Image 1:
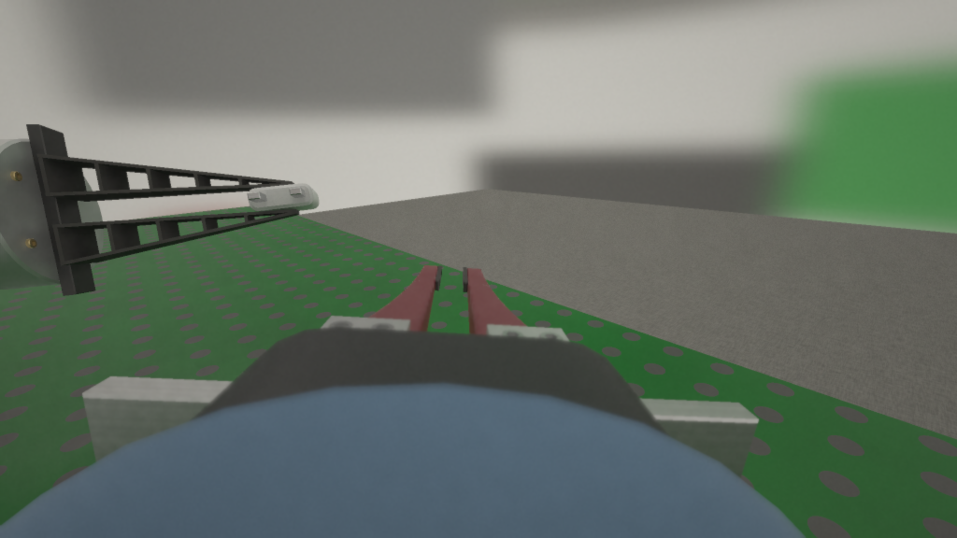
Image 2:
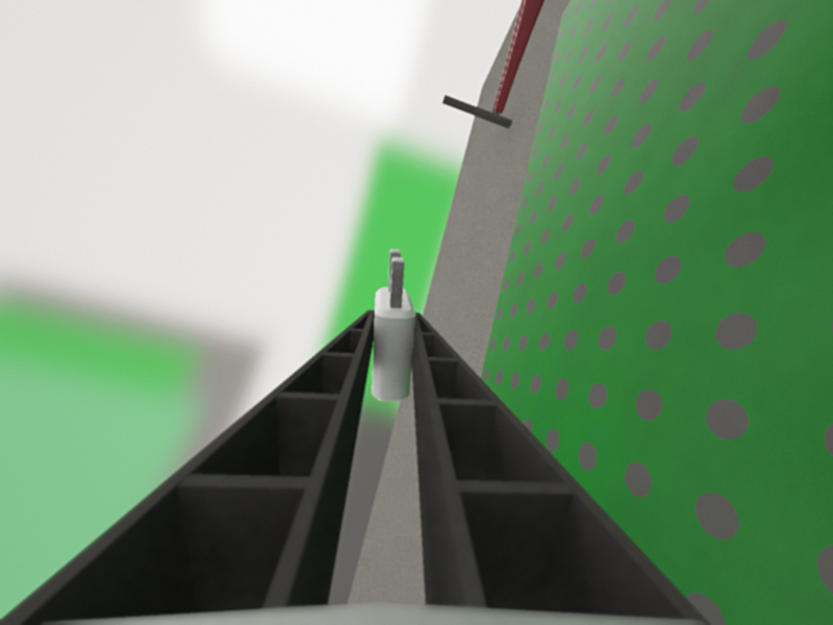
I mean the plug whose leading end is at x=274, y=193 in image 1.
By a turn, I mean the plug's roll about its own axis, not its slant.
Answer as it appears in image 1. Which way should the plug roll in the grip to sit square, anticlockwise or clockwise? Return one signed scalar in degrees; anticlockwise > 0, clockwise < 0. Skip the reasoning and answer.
-3
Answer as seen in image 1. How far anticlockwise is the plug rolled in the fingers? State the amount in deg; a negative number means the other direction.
3
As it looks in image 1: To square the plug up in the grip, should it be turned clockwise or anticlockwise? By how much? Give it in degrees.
3° clockwise
